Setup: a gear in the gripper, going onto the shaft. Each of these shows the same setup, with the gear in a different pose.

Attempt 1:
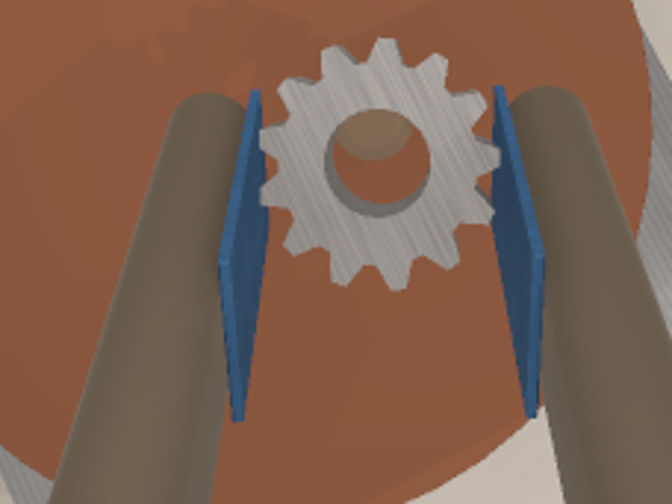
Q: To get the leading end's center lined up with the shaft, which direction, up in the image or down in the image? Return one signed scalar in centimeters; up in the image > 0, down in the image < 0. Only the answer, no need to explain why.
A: 0.43
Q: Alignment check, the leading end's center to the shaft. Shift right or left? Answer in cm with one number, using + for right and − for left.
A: -0.14
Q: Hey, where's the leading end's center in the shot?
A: (381, 153)
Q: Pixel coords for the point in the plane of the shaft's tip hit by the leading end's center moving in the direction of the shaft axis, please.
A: (381, 146)
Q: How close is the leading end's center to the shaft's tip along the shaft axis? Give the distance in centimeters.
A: Can't tell exactly from nearly end-on: about 0.60 to 2.30 cm. A side view would help.

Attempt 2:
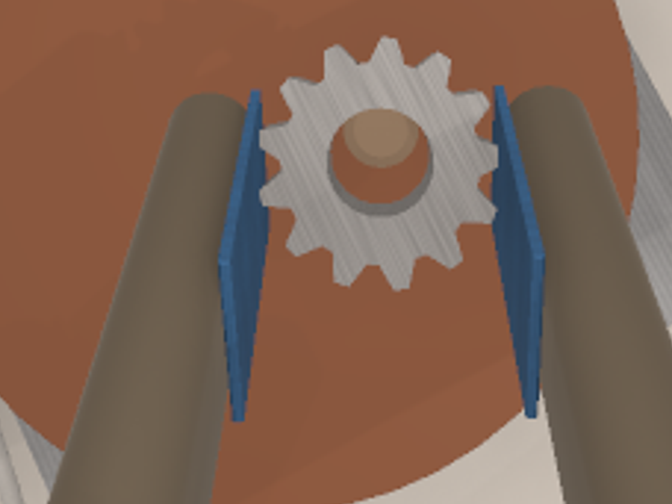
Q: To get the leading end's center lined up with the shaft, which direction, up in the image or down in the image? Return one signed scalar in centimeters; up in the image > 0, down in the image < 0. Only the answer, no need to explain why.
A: 0.17
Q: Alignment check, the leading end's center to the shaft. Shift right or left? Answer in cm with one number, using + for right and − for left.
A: 0.03
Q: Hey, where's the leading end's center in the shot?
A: (379, 153)
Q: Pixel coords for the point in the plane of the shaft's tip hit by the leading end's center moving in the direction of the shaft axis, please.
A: (379, 139)
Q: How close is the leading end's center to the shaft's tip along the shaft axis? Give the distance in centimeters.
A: Can't tell exactly from nearly end-on: about 2.10 to 4.10 cm. A side view would help.

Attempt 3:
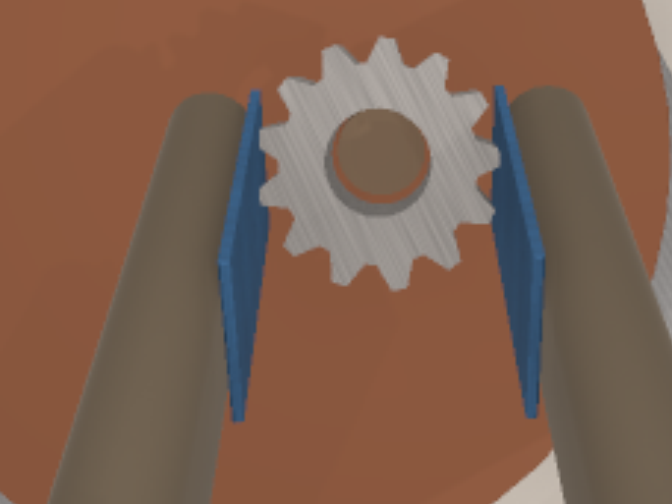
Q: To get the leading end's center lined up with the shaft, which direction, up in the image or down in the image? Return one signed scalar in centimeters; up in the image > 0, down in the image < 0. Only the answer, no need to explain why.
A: -0.01
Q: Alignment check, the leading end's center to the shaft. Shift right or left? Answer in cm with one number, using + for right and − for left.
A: 0.01
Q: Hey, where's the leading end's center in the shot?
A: (381, 153)
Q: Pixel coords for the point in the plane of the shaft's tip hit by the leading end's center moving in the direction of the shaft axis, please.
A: (380, 151)
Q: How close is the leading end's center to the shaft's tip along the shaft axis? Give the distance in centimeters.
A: Can't tell exactly from nearly end-on: about 0.00 to 1.60 cm. A side view would help.

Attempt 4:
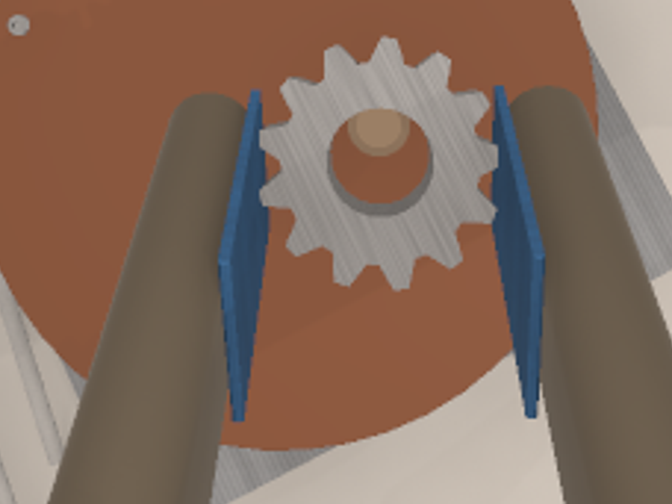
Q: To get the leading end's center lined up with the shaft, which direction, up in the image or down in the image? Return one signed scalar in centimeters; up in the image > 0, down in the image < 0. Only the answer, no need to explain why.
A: 0.00
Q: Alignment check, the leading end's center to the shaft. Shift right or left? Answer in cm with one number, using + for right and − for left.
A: 0.00
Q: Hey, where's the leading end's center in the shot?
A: (379, 153)
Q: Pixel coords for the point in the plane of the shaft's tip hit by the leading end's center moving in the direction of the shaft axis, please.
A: (378, 125)
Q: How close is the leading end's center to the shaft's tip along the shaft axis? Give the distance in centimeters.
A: Can't tell exactly from nearly end-on: about 5.90 to 8.30 cm. A side view would help.

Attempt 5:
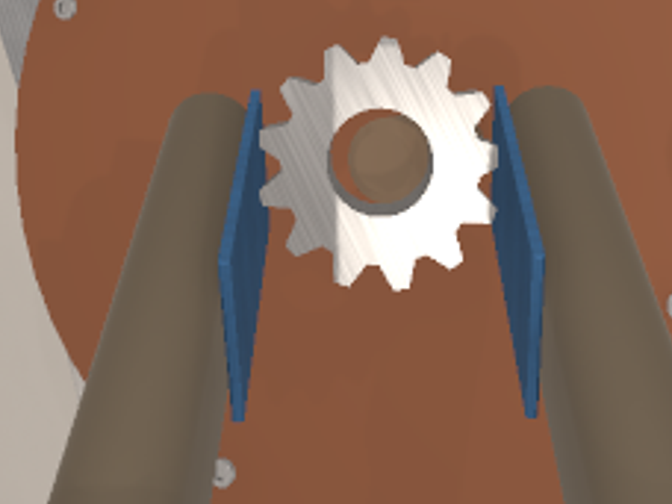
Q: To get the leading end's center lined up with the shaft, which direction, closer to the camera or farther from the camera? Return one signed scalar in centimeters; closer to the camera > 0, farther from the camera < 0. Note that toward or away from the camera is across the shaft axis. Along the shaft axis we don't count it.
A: -0.31
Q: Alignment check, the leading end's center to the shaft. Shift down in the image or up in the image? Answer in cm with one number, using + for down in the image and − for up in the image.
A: 0.13
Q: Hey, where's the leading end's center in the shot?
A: (379, 153)
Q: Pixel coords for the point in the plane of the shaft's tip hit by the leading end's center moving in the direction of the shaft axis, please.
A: (399, 148)
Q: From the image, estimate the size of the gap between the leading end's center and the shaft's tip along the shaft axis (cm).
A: 0.89

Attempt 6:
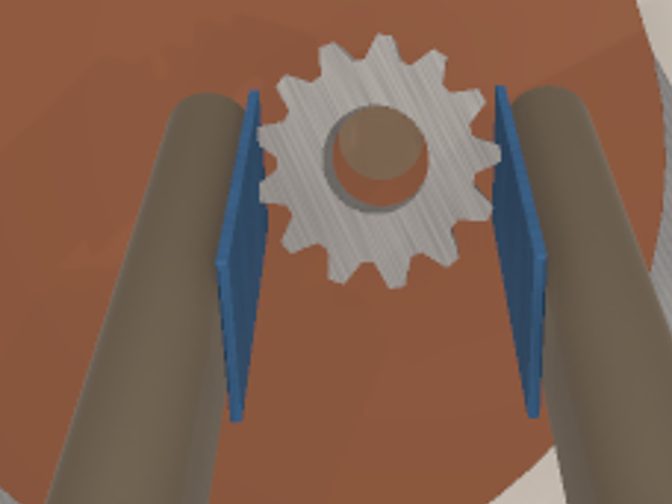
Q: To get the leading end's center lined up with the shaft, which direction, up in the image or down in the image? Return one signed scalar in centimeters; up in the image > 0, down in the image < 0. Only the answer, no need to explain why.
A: 0.25
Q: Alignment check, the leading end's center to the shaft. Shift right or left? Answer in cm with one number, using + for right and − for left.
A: 0.00
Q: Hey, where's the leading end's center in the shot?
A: (381, 155)
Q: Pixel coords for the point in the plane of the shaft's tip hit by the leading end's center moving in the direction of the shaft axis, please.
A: (381, 153)
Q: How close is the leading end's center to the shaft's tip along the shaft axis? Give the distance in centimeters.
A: Can't tell exactly from nearly end-on: about 0.20 to 2.00 cm. A side view would help.

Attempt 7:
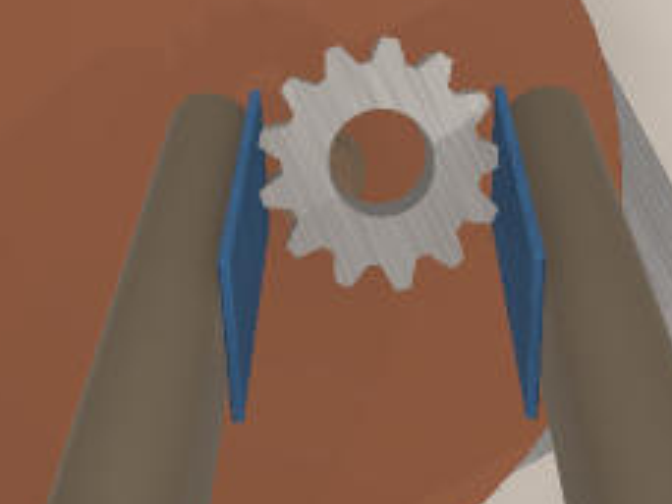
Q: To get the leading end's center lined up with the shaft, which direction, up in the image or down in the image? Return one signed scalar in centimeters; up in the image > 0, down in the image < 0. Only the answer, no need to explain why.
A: -0.54
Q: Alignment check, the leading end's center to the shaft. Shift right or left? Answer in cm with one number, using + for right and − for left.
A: -0.86
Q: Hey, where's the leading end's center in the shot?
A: (376, 153)
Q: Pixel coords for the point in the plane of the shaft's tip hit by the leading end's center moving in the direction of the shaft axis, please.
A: (376, 152)
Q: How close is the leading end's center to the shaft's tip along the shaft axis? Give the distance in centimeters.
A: Can't tell exactly from nearly end-on: about 0.00 to 1.40 cm. A side view would help.

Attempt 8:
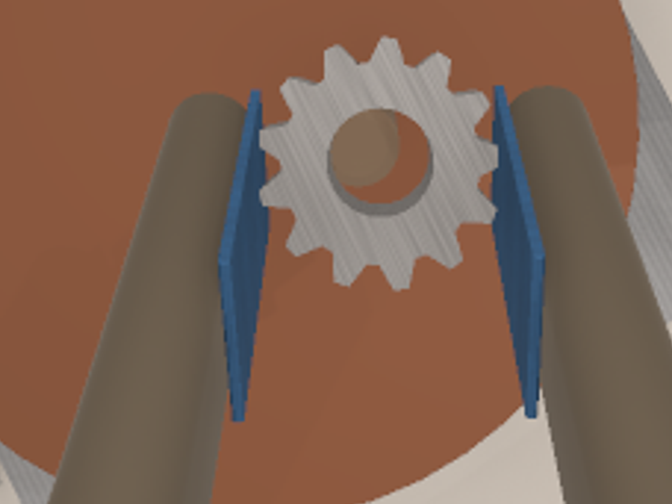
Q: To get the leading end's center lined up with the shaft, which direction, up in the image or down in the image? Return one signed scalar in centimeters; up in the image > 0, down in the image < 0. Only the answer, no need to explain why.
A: -0.10
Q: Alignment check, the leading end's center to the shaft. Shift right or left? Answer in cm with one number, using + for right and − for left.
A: -0.33
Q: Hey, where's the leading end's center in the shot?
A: (379, 153)
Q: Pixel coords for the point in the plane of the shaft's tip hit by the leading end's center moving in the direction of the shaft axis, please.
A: (379, 140)
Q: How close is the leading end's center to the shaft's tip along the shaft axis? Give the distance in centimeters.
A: Can't tell exactly from nearly end-on: about 0.60 to 2.40 cm. A side view would help.
